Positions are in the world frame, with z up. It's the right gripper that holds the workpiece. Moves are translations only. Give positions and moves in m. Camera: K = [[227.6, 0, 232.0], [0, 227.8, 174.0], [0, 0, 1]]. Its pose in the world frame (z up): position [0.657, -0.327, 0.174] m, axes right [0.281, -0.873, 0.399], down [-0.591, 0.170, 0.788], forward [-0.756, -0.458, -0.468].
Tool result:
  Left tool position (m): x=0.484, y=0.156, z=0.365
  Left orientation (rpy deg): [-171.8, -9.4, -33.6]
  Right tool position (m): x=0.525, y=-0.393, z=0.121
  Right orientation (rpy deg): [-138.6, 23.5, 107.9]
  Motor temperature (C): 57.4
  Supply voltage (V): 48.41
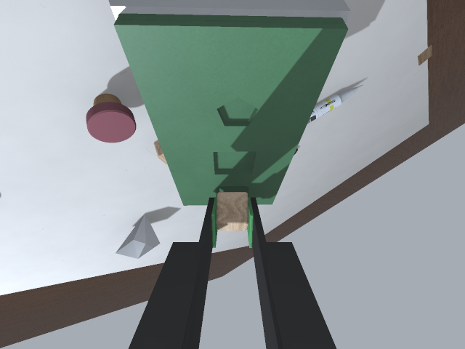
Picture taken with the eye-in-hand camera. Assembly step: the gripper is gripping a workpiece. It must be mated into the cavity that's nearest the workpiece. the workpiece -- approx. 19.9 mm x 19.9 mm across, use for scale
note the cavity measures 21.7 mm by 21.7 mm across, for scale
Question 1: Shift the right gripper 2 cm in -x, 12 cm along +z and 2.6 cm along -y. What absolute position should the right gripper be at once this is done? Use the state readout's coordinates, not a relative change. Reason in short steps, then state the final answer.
Now at x=0.525, y=-0.393, z=0.121
Move by x=-0.020, y=-0.026, z=0.120
x: 0.525 - 0.020 = 0.505
y: -0.393 - 0.026 = -0.419
z: 0.121 + 0.120 = 0.241
Answer: x=0.505, y=-0.419, z=0.241
